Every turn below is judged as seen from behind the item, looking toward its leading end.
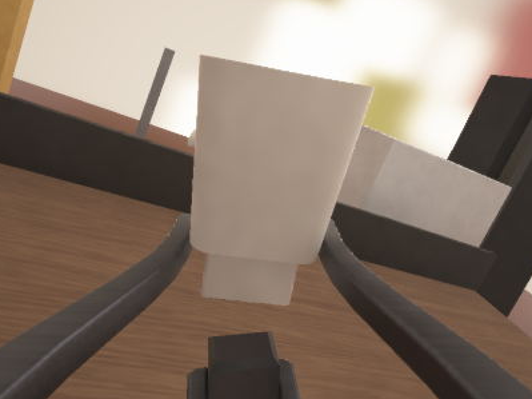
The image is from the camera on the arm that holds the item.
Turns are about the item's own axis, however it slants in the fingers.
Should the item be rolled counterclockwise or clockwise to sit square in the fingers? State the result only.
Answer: clockwise
